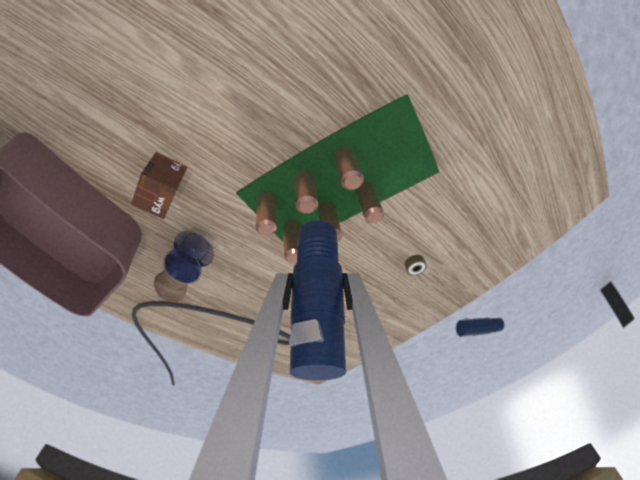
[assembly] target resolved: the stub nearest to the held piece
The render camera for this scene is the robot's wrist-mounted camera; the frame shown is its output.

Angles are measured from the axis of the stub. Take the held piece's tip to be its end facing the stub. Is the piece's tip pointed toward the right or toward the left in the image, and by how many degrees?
Toward the right, 6°
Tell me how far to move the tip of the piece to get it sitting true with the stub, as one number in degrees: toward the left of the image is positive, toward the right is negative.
6°
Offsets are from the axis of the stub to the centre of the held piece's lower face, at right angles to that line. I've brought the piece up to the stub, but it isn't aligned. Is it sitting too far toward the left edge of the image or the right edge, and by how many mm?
The right edge, 4.0 mm
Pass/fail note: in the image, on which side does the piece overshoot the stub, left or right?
Right
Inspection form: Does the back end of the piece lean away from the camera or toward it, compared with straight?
The back end leans 5° away from the camera.
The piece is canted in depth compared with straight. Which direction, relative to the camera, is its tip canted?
Toward the camera
